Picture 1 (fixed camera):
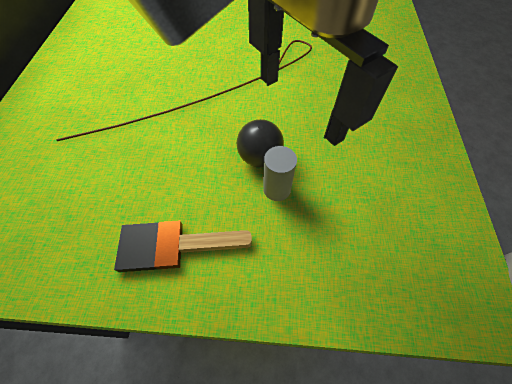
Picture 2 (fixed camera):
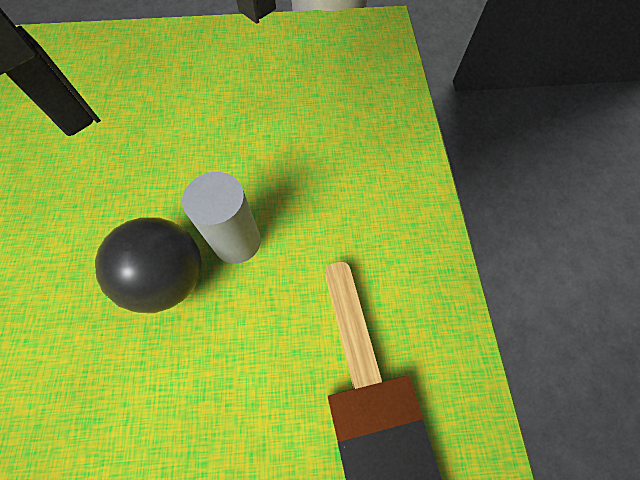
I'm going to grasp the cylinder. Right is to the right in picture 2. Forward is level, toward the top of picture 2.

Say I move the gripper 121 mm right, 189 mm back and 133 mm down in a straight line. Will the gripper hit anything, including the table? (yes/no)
no
